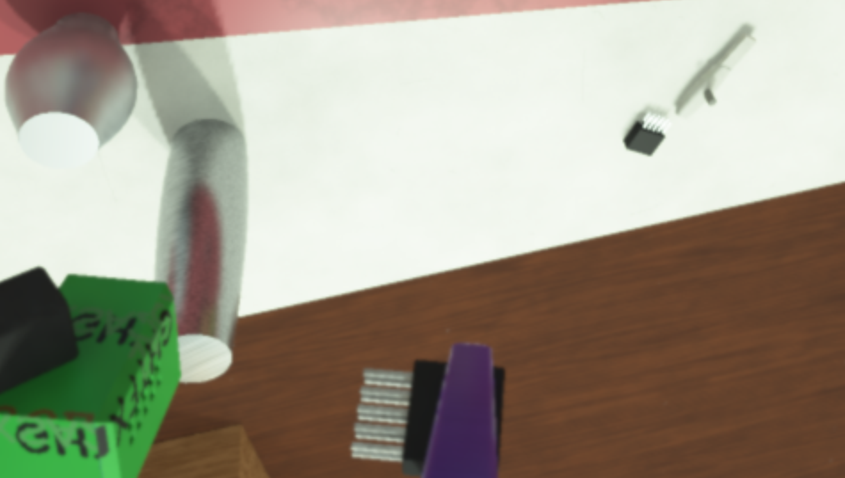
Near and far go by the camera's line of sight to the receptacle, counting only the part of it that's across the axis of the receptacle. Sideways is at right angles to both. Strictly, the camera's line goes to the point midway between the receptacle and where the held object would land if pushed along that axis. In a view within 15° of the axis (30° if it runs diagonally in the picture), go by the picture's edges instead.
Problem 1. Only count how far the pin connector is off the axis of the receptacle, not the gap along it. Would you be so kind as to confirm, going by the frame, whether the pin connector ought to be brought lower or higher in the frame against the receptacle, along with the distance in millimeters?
Lower, 1.3 mm
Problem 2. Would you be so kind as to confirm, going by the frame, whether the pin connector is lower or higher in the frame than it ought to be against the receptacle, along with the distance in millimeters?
Higher, 1.3 mm
